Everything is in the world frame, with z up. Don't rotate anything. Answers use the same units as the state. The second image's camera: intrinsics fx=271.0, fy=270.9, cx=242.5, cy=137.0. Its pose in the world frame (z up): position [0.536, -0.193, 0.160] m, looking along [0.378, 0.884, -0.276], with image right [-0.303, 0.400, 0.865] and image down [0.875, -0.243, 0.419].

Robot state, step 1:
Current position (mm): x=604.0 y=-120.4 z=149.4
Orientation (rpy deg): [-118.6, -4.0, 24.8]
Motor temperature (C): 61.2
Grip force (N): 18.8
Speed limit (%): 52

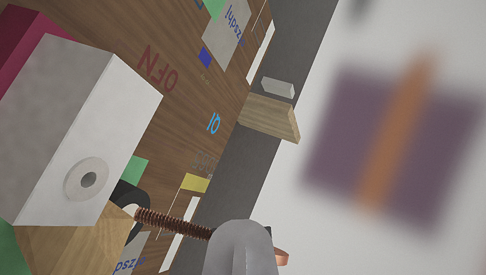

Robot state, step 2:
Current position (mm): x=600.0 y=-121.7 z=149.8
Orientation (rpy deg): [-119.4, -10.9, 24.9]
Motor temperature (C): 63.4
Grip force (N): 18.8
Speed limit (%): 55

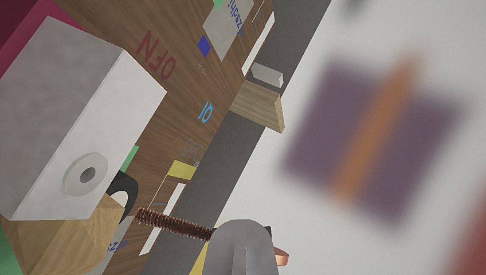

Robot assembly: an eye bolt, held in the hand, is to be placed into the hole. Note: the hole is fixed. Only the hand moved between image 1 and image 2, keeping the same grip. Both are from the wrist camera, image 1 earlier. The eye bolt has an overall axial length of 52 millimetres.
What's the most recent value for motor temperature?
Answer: 63.4 C

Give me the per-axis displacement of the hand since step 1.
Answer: x=-4.0 y=-1.3 z=0.4

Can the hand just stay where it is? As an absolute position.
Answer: x=600.0 y=-121.7 z=149.8
